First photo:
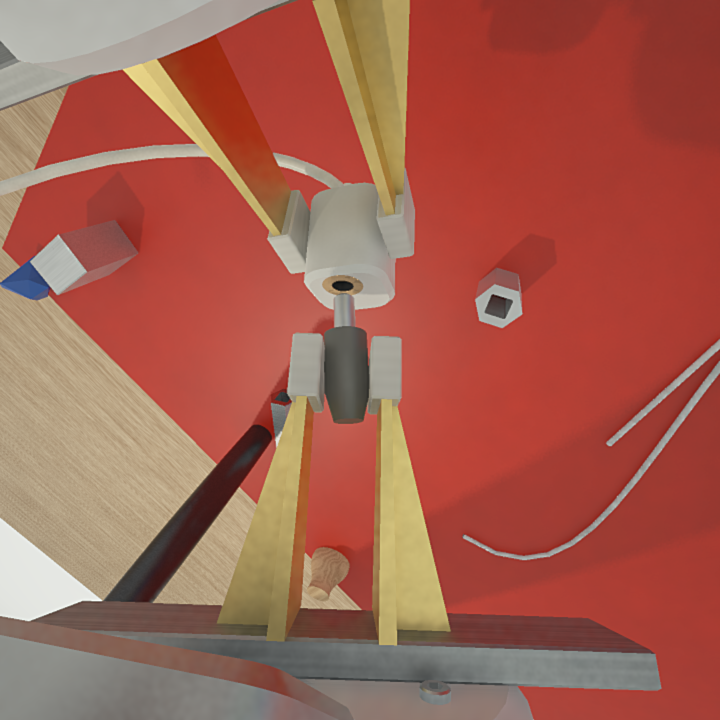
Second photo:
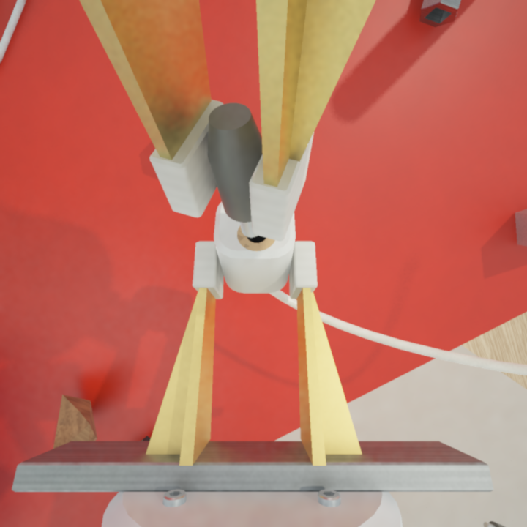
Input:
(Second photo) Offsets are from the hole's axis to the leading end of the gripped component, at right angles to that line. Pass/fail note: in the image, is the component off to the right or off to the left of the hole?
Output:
Off to the left

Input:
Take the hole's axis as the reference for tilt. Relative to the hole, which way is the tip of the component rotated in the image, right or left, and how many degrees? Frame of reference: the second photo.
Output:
Right, 4 degrees

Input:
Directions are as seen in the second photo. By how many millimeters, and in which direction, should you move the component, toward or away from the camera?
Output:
1.6 mm away from the camera

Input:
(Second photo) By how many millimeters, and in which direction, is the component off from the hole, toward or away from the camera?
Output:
1.6 mm toward the camera

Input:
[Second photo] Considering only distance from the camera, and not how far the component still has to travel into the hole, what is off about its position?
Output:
It is too close to the camera
